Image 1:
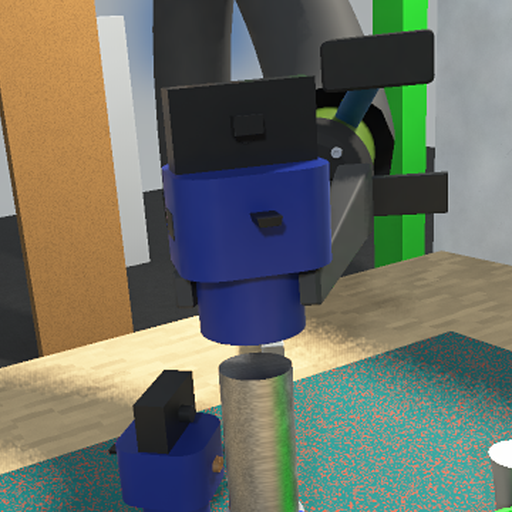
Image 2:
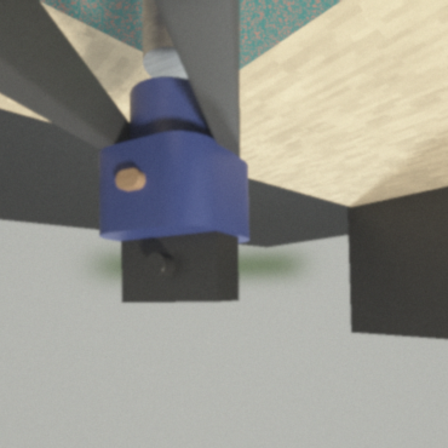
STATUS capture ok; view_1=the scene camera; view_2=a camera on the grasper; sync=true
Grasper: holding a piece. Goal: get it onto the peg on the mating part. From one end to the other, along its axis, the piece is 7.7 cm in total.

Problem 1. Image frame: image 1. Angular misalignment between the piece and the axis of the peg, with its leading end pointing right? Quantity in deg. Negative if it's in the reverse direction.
0
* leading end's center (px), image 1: [252, 327]
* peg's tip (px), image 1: [255, 365]
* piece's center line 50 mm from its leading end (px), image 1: [242, 173]
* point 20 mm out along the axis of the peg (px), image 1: [251, 308]
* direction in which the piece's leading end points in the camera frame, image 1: [0.08, 0.94, 0.34]
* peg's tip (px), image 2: [176, 68]
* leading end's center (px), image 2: [177, 102]
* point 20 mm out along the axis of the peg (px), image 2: [177, 119]
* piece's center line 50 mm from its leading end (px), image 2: [178, 231]
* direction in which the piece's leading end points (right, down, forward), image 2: [-0.02, -1.00, 0.03]
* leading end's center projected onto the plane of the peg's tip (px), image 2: [176, 68]
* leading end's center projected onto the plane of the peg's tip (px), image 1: [255, 365]
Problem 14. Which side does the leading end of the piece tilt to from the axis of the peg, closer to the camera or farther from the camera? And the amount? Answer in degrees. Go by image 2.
0 degrees
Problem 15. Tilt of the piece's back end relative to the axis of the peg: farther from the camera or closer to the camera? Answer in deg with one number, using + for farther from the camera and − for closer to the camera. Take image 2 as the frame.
0
